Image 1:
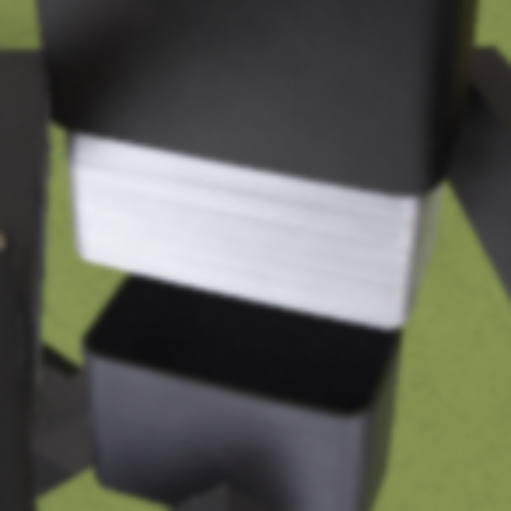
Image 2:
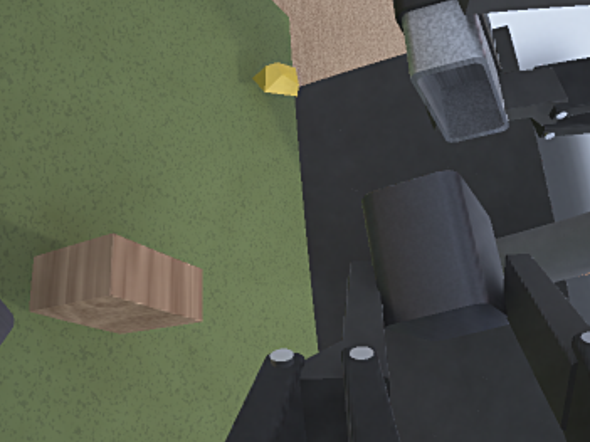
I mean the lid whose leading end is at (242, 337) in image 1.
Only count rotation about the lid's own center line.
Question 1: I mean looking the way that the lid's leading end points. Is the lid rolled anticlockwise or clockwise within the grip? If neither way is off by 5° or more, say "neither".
anticlockwise
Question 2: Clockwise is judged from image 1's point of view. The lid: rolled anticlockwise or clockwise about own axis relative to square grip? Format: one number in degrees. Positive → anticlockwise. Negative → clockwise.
-22
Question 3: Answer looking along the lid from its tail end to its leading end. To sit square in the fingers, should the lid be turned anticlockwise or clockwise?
clockwise
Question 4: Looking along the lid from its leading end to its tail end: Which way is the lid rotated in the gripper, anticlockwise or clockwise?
clockwise
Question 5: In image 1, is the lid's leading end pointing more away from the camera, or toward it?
toward
